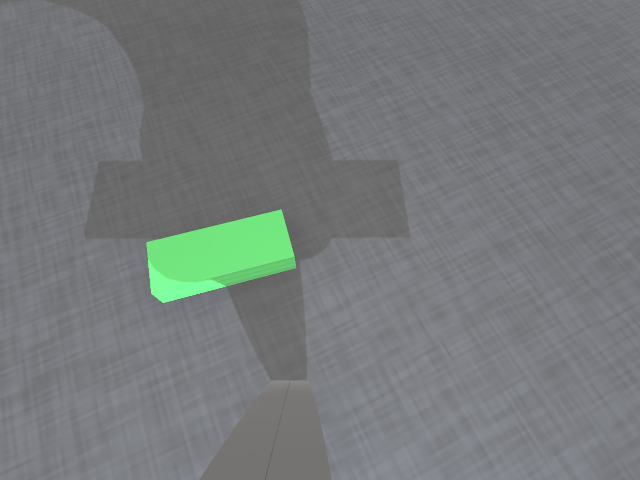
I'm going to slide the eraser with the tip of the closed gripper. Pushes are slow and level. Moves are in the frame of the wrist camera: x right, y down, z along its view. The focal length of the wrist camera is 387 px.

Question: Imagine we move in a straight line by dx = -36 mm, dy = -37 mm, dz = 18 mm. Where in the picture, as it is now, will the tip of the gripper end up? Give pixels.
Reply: (199, 270)

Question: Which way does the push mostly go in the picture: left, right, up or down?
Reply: up

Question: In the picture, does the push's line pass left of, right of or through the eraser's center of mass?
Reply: Left of it

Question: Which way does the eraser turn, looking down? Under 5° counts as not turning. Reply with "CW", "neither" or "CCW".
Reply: CW

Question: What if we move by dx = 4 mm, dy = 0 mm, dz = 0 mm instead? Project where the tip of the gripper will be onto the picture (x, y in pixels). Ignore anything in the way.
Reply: (302, 386)

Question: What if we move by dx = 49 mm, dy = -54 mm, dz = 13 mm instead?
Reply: (427, 226)

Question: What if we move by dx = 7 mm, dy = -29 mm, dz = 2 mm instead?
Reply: (310, 299)
